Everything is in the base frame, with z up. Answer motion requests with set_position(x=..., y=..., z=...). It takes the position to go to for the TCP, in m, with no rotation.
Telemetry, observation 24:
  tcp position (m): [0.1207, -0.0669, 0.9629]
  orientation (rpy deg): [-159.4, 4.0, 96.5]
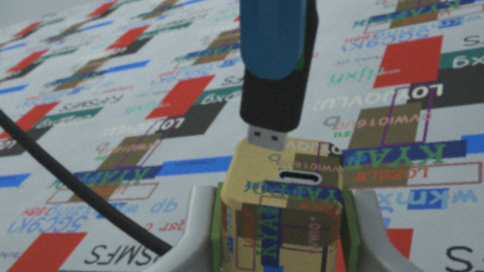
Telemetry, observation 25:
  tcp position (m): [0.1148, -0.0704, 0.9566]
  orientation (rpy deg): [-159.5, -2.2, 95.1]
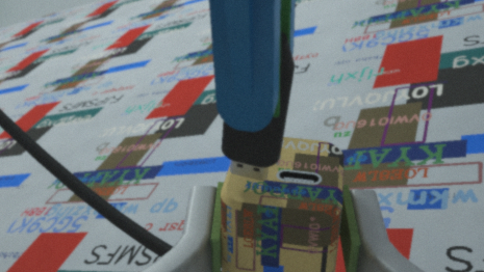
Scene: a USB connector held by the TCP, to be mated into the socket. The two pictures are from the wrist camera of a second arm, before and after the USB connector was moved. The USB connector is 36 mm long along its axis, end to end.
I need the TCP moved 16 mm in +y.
set_position(x=0.1148, y=-0.0544, z=0.9566)
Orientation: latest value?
[-159.5, -2.2, 95.1]
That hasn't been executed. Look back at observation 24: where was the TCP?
[0.1207, -0.0669, 0.9629]
